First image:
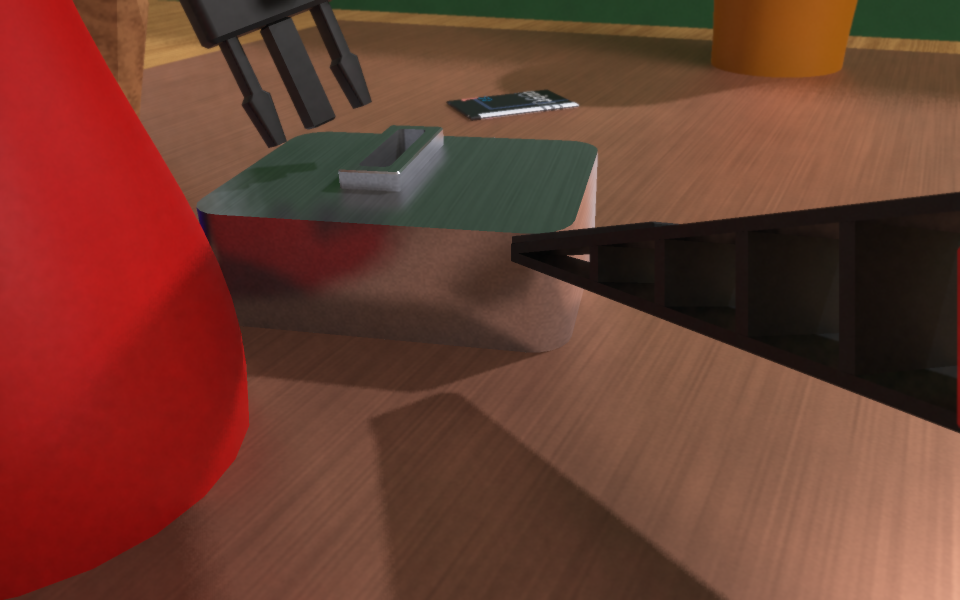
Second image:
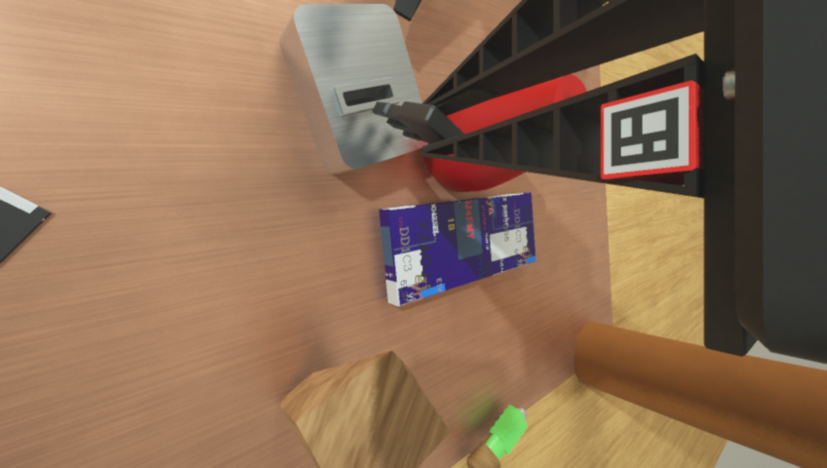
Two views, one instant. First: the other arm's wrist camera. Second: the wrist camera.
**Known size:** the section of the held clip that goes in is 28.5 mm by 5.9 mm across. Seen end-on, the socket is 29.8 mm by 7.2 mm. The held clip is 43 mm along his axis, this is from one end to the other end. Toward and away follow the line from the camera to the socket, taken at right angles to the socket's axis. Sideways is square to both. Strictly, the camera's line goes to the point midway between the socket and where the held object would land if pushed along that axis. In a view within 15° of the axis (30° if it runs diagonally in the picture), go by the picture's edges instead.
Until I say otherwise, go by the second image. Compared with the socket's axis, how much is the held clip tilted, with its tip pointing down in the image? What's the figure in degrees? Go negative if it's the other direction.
-20

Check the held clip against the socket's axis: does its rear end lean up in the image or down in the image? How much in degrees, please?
20° down

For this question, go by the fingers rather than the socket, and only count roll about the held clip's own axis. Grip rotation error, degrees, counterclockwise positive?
-18°

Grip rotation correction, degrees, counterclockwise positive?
+18°

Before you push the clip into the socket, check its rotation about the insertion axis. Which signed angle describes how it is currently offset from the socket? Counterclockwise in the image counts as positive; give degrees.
-41°

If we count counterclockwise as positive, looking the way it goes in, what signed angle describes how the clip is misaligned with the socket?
-41°
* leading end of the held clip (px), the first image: [321, 124]
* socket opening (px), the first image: [394, 146]
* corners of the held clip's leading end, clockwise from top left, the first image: [267, 148], [362, 104], [372, 101], [276, 146]
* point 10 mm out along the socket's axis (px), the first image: [391, 103]
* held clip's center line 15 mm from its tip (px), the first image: [291, 60]
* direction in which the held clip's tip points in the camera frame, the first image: [0.37, 0.87, 0.33]
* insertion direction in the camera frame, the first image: [0.03, 0.89, 0.46]
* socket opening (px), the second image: [369, 94]
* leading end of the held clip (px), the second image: [392, 119]
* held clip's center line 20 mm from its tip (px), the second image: [416, 125]
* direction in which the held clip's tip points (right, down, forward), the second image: [-0.63, -0.35, 0.70]
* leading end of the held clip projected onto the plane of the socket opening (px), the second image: [386, 122]
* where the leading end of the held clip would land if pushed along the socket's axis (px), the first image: [324, 150]
